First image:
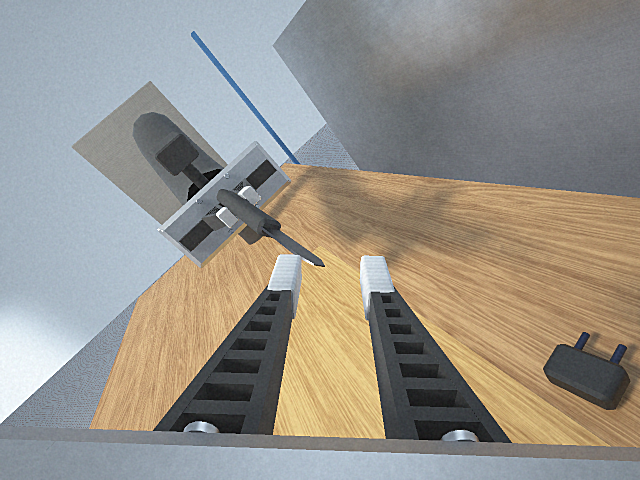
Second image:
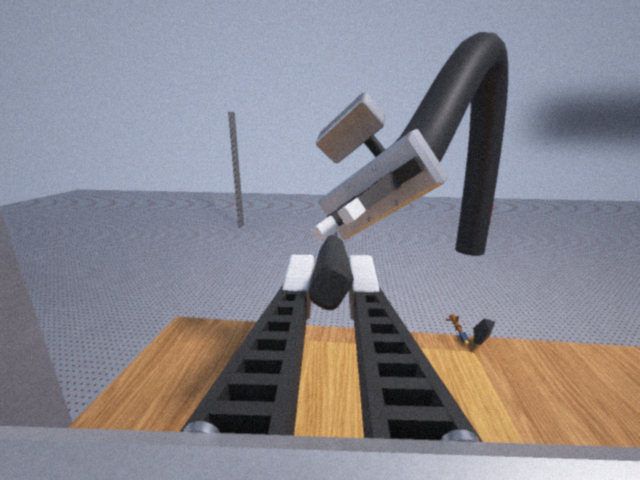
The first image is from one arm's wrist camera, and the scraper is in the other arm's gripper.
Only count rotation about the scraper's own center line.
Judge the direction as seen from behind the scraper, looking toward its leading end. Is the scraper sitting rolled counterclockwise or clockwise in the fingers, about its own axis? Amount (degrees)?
31° clockwise
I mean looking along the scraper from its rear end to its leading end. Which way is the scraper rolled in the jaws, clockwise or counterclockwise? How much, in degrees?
31° clockwise
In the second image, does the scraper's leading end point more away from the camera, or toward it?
away
